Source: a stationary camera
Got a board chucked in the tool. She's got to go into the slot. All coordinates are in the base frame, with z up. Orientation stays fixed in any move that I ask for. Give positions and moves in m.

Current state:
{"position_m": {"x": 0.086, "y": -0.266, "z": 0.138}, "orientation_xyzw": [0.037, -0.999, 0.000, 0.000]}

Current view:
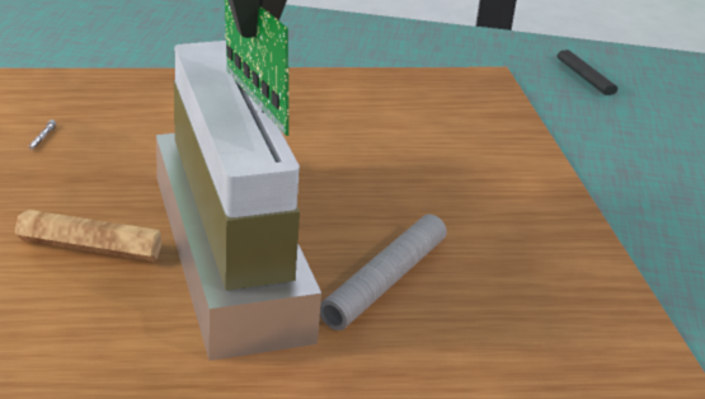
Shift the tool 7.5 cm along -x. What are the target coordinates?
{"x": 0.011, "y": -0.266, "z": 0.138}
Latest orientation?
[0.037, -0.999, 0.000, 0.000]
